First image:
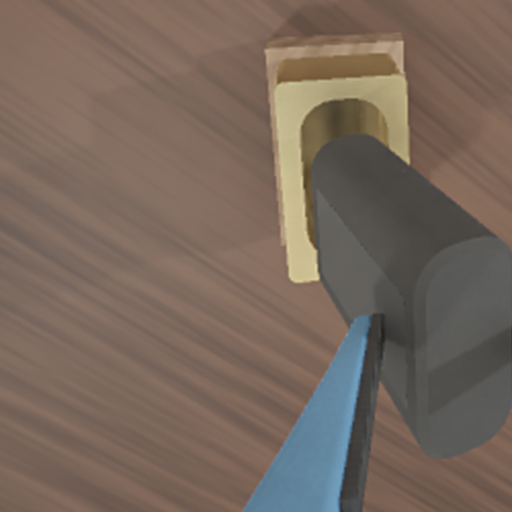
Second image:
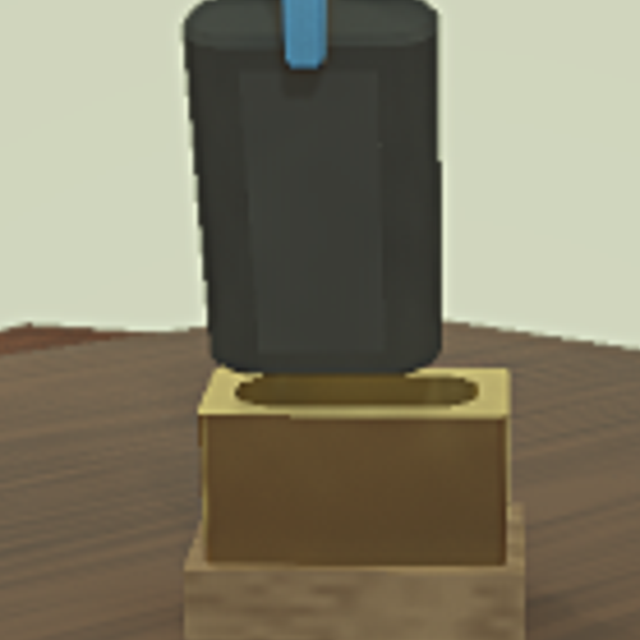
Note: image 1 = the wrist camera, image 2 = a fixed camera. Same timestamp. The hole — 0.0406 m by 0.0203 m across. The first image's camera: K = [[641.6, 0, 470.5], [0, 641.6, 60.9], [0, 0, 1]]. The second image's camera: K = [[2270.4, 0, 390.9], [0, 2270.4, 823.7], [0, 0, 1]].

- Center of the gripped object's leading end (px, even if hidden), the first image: (350, 211)
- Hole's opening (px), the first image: (347, 180)
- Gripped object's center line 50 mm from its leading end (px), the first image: (452, 332)
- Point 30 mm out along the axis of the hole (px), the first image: (356, 241)
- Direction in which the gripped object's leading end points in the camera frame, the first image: [-0.49, -0.20, 0.85]
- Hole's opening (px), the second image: (357, 390)
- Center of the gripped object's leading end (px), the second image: (326, 351)
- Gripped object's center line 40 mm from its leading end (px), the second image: (315, 119)
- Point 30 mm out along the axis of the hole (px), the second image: (354, 206)
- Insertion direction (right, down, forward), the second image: [0.01, 0.90, 0.44]
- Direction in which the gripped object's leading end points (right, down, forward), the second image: [0.02, 0.75, 0.66]
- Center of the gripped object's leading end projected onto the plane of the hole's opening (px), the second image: (327, 390)
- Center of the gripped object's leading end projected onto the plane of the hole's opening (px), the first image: (349, 199)
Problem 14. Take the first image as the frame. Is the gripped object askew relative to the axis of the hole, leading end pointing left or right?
Left
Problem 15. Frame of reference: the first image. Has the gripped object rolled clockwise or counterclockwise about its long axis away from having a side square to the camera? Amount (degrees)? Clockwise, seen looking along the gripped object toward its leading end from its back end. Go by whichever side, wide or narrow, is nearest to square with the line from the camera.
Clockwise, 32.1°
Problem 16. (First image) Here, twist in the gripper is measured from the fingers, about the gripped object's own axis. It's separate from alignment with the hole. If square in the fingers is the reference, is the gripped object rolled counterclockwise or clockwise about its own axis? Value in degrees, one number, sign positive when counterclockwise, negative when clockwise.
-0.1
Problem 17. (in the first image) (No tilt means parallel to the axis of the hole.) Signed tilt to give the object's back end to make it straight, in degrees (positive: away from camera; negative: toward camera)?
-1.7°
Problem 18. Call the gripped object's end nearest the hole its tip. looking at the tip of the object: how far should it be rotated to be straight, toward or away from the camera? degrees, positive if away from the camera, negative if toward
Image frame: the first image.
+1.7°
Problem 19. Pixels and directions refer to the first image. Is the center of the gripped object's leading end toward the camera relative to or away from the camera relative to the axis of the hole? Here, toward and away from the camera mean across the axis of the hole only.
Away
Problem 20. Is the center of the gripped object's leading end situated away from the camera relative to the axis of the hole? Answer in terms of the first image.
Yes
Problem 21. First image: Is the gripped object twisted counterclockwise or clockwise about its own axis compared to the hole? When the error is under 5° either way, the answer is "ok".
ok
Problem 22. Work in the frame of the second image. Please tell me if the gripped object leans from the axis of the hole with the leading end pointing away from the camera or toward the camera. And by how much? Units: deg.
Away, 15.4°
